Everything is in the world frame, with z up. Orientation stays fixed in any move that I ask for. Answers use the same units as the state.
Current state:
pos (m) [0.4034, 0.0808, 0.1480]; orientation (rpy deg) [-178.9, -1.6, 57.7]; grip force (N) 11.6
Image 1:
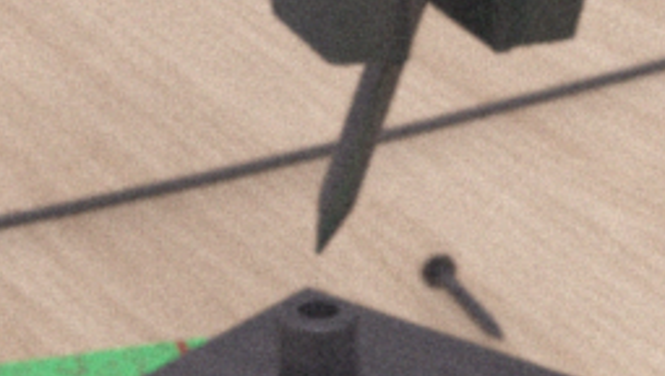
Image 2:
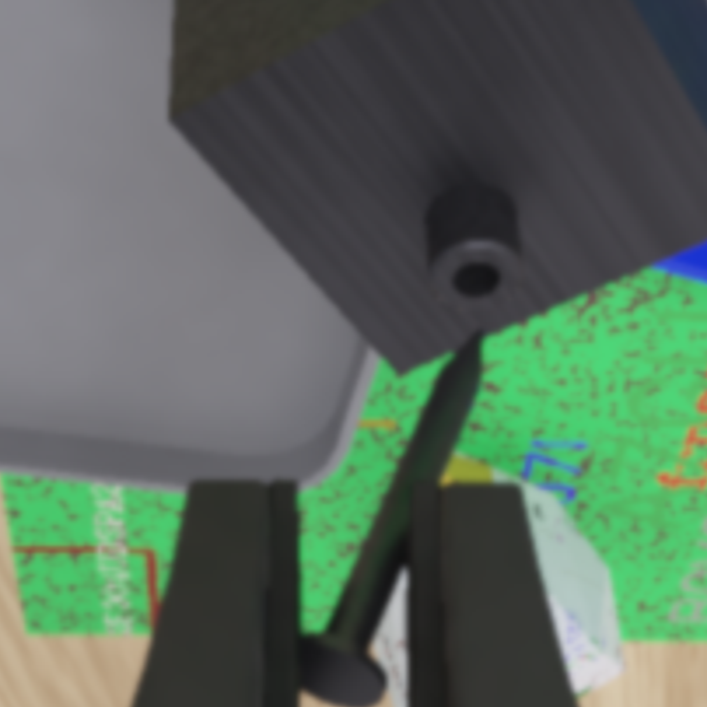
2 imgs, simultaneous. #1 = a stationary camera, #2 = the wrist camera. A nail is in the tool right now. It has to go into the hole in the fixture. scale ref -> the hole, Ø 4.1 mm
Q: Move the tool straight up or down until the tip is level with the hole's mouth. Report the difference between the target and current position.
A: [0.0000, 0.0000, -0.0058]
